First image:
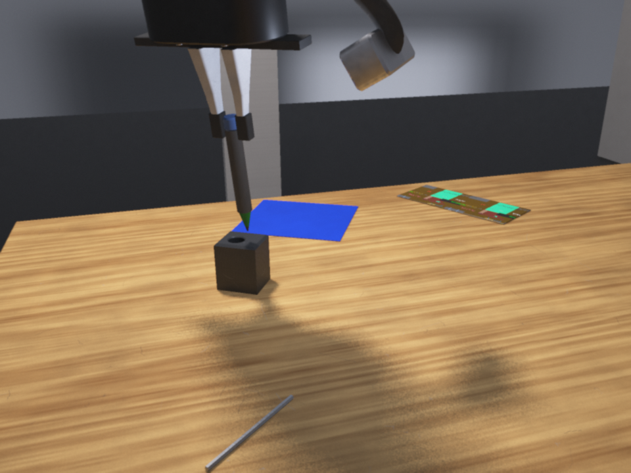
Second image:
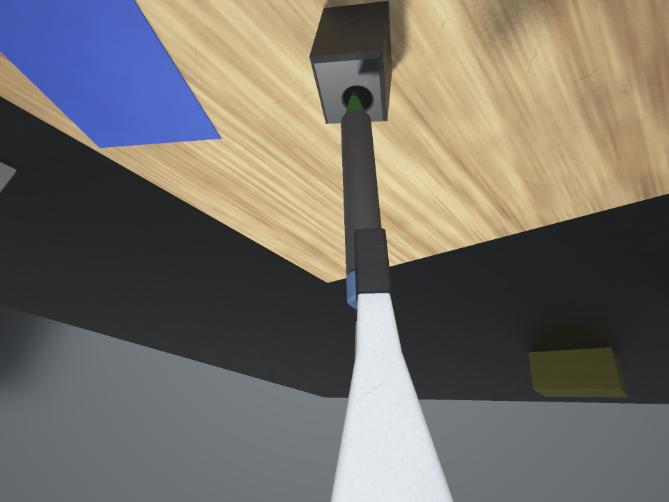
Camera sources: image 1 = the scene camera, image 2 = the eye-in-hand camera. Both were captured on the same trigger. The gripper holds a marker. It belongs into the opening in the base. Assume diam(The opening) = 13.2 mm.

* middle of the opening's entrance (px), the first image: (236, 239)
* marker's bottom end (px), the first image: (247, 230)
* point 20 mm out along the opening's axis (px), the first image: (234, 215)
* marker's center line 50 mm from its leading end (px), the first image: (239, 172)
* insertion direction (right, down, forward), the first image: [0.01, 0.93, 0.37]
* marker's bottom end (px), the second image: (353, 91)
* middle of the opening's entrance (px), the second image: (357, 99)
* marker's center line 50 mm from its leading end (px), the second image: (360, 185)
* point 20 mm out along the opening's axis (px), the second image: (352, 130)
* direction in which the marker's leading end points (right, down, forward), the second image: [-0.02, -0.86, 0.50]
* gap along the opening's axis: 9 mm
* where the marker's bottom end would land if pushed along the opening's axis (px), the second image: (356, 78)
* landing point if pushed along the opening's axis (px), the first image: (248, 241)

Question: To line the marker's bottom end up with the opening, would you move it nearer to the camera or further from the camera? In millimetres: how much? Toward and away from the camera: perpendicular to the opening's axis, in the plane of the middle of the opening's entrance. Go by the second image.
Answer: further, 10 mm

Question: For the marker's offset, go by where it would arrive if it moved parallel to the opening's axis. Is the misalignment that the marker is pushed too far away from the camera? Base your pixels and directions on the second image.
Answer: No

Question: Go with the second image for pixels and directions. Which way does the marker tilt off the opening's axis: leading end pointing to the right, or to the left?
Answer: left

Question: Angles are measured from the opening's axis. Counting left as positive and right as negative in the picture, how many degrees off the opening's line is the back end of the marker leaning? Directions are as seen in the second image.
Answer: -9°

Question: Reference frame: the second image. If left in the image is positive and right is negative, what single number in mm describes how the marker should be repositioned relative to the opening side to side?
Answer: -2 mm

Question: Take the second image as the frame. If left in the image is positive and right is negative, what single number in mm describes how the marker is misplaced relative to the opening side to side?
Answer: +2 mm
